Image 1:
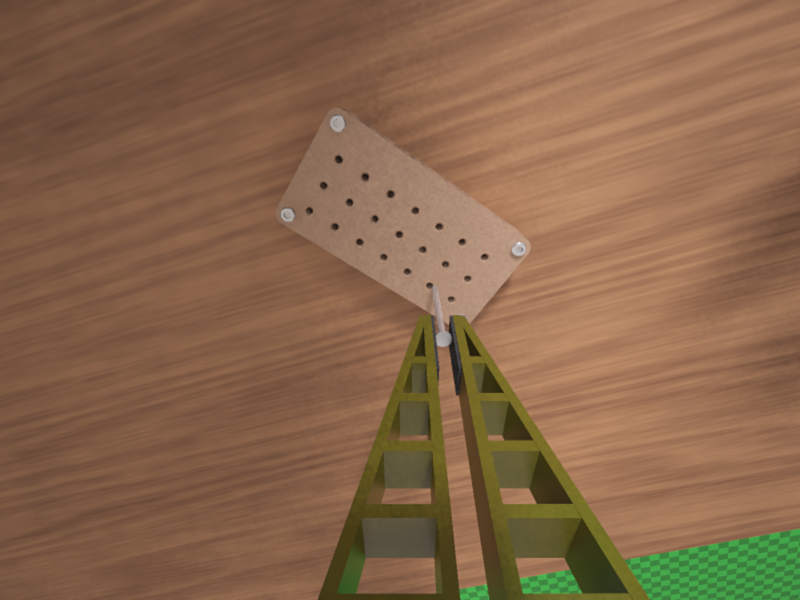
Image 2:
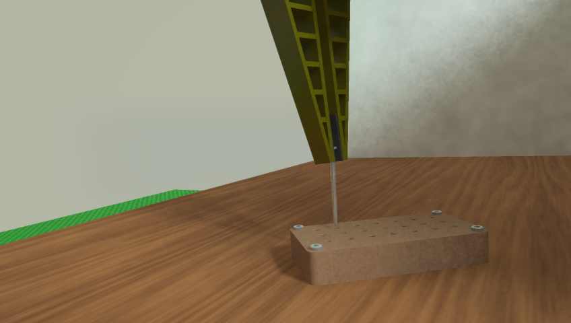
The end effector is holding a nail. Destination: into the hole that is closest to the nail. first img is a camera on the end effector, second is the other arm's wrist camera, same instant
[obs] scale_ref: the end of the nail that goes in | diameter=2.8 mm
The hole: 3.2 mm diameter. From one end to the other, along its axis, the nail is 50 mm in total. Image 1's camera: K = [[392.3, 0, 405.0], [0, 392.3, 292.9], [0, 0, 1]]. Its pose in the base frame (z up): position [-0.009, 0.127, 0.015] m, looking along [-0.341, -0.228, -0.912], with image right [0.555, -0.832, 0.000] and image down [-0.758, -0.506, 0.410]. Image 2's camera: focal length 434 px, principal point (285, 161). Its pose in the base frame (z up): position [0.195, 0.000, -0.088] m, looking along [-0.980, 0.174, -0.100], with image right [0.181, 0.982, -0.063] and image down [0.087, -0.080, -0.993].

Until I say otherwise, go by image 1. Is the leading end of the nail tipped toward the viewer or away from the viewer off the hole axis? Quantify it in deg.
0°

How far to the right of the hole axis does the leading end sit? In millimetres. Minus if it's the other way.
2.2

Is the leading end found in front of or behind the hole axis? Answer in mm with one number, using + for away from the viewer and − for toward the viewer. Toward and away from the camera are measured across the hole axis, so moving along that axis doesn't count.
-0.7
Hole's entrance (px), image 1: (429, 286)
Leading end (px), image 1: (433, 285)
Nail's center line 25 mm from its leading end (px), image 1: (437, 308)
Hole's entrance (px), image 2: (336, 227)
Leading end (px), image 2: (335, 226)
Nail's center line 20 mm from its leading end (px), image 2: (334, 195)
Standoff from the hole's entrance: 1.2 mm
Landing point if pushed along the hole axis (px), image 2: (335, 228)
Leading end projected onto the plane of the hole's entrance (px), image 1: (433, 284)

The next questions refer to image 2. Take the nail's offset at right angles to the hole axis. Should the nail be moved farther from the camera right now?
Yes
